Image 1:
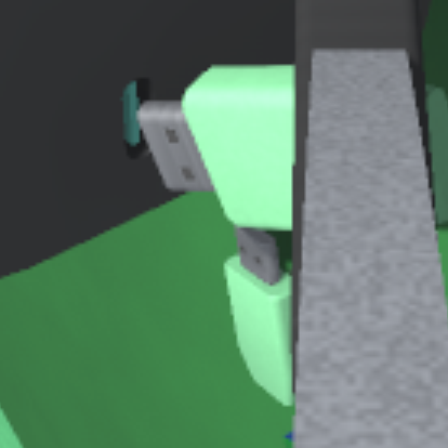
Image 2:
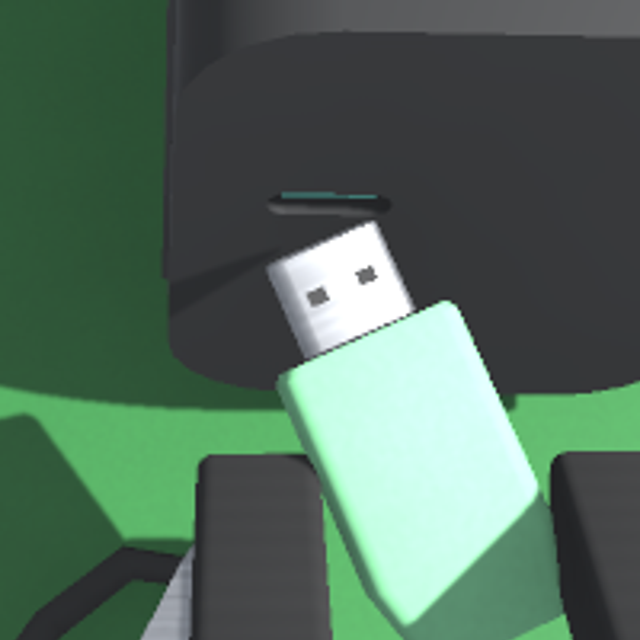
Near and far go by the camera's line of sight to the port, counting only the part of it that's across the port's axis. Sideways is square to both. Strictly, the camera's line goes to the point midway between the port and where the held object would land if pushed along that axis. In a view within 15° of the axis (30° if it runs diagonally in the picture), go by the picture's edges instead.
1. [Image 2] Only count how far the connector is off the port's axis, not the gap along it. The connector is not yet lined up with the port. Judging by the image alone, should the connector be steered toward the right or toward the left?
Toward the right
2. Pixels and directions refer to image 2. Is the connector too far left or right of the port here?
left
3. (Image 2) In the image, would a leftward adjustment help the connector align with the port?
No
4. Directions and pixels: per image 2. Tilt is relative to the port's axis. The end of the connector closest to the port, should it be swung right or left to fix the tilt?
It should be swung right.
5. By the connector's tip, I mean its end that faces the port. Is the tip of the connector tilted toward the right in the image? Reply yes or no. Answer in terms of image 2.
no
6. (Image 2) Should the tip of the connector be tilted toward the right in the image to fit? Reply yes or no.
yes
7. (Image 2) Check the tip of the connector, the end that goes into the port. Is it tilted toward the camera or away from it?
Toward the camera
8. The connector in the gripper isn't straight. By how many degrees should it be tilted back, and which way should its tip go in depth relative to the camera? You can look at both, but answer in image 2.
24°, tip away from the camera
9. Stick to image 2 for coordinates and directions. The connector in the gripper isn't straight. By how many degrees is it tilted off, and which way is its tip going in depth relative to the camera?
24°, tip toward the camera
